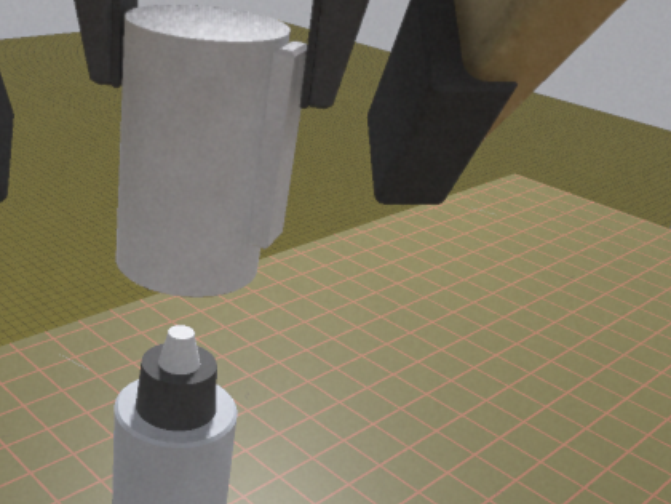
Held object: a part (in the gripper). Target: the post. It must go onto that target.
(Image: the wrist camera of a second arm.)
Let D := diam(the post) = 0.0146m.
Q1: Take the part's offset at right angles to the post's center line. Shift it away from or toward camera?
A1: Away
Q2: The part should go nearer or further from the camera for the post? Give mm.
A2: Further, 17.7 mm.
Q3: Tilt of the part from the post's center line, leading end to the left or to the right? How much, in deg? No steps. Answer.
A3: 1° left
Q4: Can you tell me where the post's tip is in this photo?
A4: (181, 332)
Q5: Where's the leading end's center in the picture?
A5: (186, 263)
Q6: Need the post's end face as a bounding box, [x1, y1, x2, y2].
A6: [168, 325, 194, 339]
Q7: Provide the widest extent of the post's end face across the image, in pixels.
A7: 26
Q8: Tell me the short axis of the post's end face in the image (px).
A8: 13
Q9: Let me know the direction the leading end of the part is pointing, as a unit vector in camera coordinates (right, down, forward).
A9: [-0.08, 0.85, 0.51]
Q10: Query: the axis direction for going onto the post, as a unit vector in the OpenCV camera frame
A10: [-0.07, 0.86, 0.51]
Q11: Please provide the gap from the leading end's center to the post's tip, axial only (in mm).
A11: 22.0
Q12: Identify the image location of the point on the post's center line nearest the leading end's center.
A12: (189, 212)
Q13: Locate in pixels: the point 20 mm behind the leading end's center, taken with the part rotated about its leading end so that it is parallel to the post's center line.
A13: (196, 120)
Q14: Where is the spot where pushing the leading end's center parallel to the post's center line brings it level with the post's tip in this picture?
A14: (177, 393)
